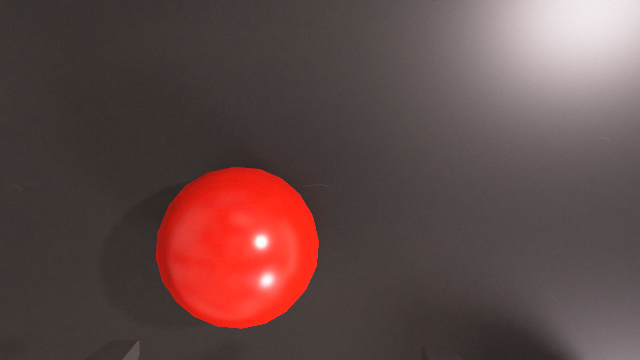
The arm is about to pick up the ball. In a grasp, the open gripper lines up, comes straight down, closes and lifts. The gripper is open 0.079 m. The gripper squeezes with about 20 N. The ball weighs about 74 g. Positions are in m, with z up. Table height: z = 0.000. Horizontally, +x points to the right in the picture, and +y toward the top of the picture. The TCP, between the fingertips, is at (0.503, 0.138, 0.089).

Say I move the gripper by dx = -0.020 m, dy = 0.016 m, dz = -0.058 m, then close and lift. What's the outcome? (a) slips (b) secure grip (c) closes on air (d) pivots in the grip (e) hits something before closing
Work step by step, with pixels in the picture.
Open fingertips: (139, 238) and (340, 241)
Their height above the table: 0.031 m
Way in: clear.
The fingers overlap it by 0.031 m from their tips.
Width at the pads: 0.061 m
Once gripped, the pads press on it head-on.
Weight: about 74 g
Center of mass: (239, 245), 0.002 m horizontally from the middle of where it's gripped
The pads can hold that.
Answer: b
